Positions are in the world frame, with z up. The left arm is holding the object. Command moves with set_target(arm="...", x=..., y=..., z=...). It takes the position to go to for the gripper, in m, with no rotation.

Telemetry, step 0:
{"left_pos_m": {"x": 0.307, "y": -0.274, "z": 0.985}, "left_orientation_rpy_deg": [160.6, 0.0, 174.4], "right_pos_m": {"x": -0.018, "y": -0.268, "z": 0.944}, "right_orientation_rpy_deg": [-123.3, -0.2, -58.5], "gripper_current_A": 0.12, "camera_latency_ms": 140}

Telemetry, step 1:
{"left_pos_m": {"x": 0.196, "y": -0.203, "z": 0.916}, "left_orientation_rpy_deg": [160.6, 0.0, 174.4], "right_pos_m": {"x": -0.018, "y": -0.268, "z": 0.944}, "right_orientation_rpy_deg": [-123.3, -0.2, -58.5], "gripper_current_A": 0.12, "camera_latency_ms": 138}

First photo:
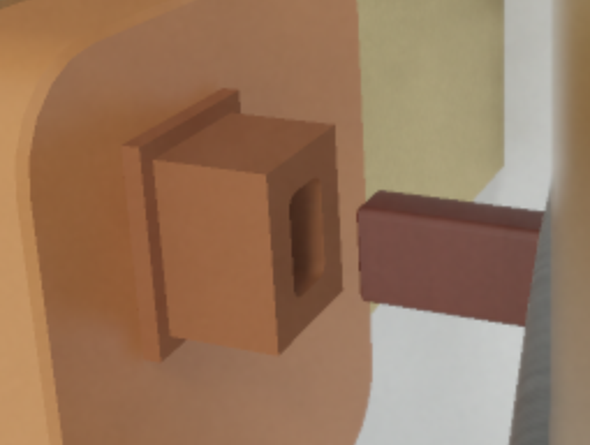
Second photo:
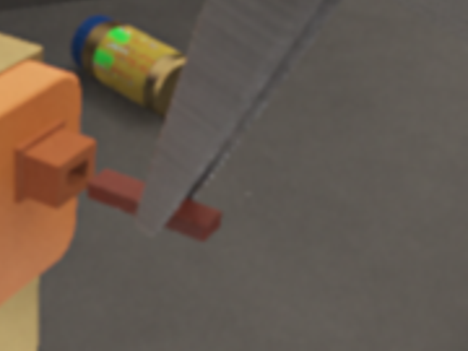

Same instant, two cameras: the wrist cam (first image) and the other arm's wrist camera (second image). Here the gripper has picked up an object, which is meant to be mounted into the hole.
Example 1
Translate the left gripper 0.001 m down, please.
set_target(arm="left", x=0.196, y=-0.203, z=0.915)
